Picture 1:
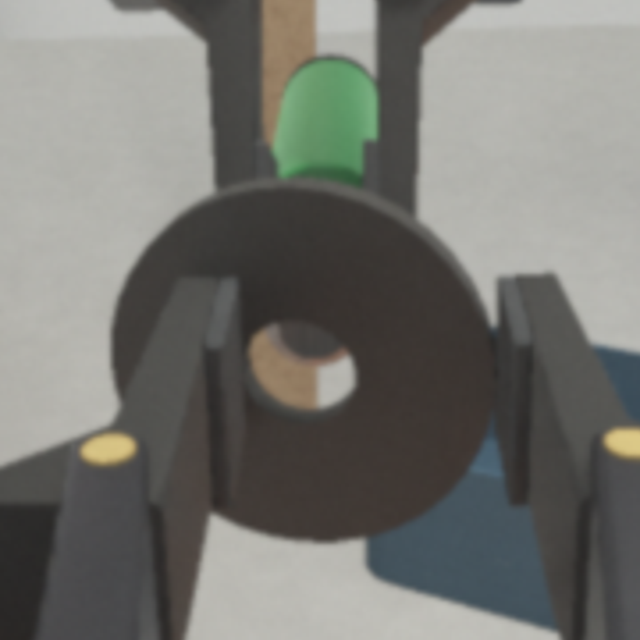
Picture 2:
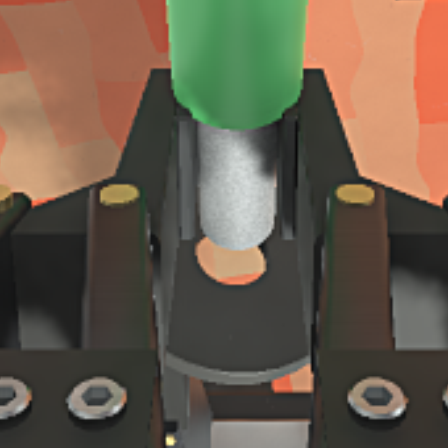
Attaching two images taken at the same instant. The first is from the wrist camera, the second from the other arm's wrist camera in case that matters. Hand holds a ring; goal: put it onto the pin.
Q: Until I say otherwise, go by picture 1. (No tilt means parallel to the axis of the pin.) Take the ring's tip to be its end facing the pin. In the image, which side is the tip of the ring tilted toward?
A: Right

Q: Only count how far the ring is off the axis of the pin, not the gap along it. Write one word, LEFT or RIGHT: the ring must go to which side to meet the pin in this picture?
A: RIGHT

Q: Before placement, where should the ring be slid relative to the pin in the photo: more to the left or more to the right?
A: It should be slid more to the right.
